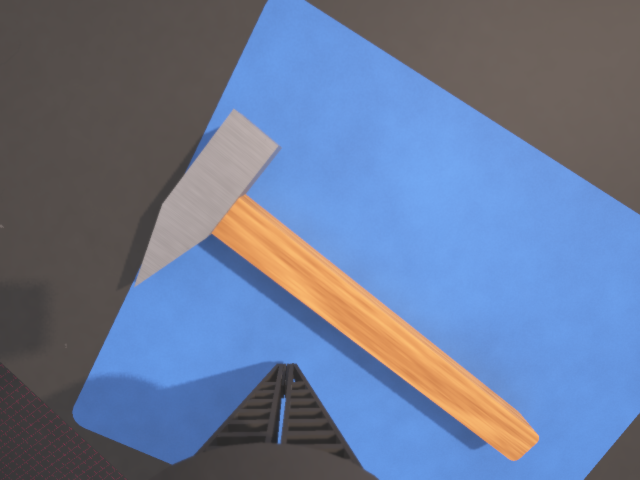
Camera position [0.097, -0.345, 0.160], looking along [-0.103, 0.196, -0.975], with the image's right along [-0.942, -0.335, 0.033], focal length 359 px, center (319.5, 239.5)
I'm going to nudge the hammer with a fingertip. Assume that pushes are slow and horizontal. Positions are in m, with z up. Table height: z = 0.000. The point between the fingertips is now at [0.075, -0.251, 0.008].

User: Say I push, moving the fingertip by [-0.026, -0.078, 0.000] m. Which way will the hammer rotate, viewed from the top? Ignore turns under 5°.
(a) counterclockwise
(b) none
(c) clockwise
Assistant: a

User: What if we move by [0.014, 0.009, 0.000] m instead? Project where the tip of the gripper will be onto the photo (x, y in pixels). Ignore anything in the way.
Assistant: [252, 377]
